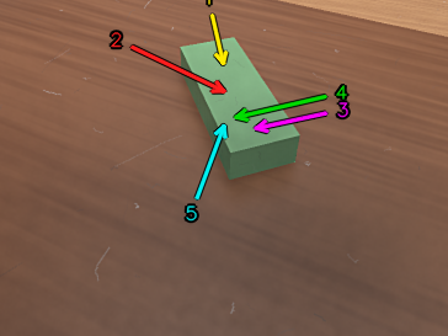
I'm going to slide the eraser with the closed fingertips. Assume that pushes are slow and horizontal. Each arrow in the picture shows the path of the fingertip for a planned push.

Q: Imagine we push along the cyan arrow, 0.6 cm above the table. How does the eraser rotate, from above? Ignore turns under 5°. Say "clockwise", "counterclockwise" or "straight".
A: counterclockwise
